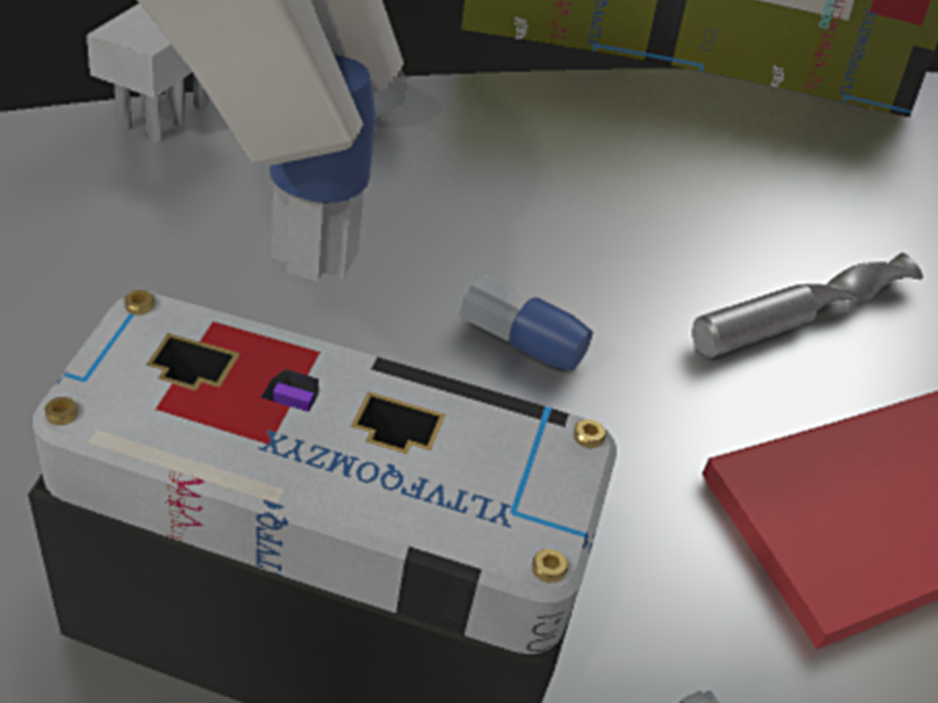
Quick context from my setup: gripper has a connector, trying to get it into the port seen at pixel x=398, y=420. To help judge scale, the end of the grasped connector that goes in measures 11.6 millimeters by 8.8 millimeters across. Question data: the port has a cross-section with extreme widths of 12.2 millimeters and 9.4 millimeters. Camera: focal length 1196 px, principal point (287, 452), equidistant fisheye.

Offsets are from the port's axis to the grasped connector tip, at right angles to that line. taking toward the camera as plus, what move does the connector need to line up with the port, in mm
+6.0 mm
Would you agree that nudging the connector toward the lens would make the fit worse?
No
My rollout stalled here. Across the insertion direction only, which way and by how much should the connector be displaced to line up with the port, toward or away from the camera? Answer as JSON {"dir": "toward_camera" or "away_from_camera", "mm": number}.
{"dir": "toward_camera", "mm": 6.0}
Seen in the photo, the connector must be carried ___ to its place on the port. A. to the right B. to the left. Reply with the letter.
A
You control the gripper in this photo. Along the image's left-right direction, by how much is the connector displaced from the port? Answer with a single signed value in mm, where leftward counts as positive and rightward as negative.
+15.4 mm
